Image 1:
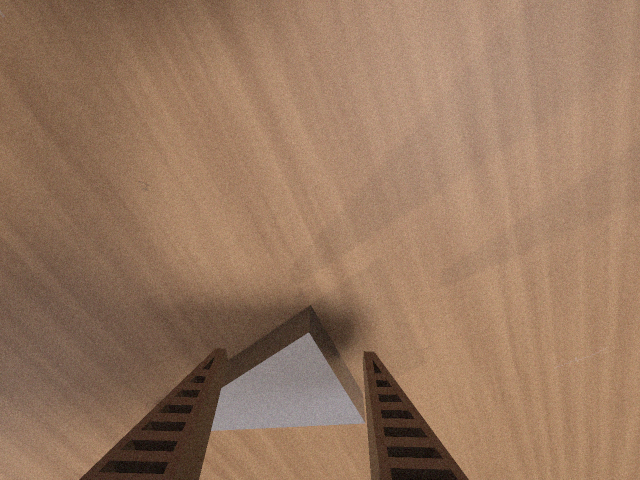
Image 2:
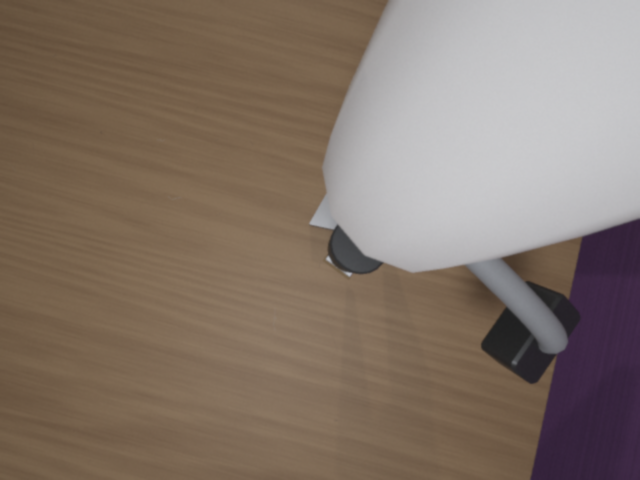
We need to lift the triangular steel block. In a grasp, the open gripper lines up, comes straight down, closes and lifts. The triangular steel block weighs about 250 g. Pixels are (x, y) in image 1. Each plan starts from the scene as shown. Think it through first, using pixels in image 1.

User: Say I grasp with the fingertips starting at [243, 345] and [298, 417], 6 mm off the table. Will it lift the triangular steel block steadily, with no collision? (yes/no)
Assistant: Way in: clear.
The fingers overlap it by 8 mm from their tips.
Width at the pads: 37 mm
Once gripped, the pads press on it about 20° from head-on.
Weight: about 250 g
Center of mass: [273, 385], 0 mm horizontally from the middle of where it's gripped
The pads can hold that.
Answer: yes

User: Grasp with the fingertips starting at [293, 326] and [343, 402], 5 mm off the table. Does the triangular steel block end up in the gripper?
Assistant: Way in: a finger hits the triangular steel block at [351, 421].
Answer: No.

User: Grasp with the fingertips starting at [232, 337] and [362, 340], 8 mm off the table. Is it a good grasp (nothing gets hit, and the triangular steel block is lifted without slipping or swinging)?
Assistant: Way in: clear.
The fingers overlap it by 6 mm from their tips.
They meet a corner or a slope.
That's too steep for friction to hold.
Answer: No

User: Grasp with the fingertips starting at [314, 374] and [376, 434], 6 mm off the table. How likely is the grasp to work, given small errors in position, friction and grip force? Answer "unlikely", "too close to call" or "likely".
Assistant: Way in: a finger hits the triangular steel block at [320, 386].
Answer: unlikely

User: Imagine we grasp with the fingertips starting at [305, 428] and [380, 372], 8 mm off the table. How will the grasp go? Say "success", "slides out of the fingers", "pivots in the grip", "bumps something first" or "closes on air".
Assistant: Way in: clear.
The fingers overlap it by 6 mm from their tips.
They meet a corner or a slope.
That's too steep for friction to hold.
Answer: slides out of the fingers

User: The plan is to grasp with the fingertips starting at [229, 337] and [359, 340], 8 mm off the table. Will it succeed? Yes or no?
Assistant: Way in: clear.
The fingers overlap it by 6 mm from their tips.
They meet a corner or a slope.
That's too steep for friction to hold.
Answer: No
